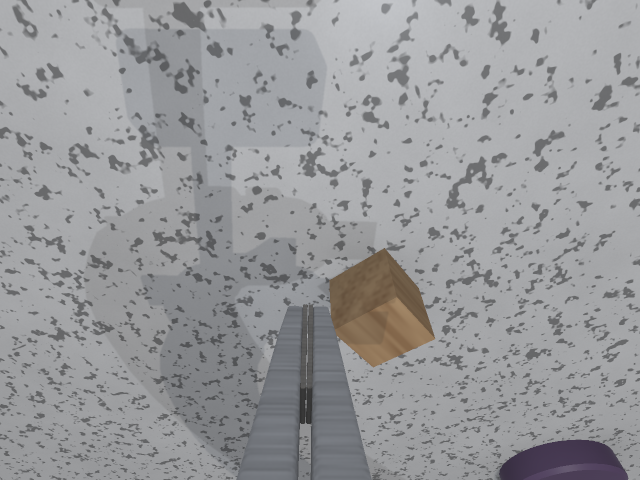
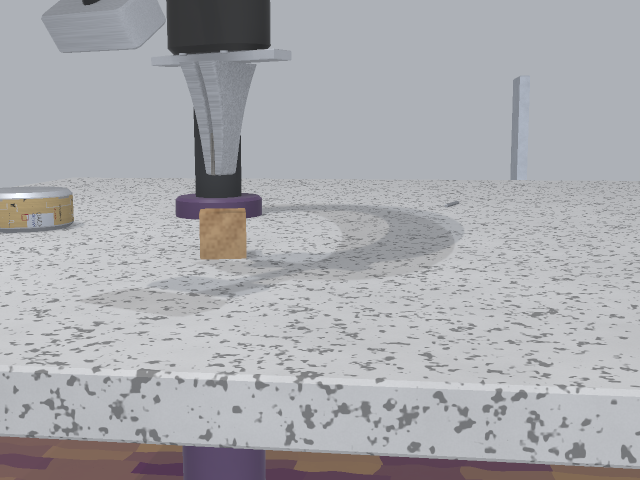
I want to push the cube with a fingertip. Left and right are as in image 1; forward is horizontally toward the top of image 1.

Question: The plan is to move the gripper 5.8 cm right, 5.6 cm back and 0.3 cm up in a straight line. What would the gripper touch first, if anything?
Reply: Nothing
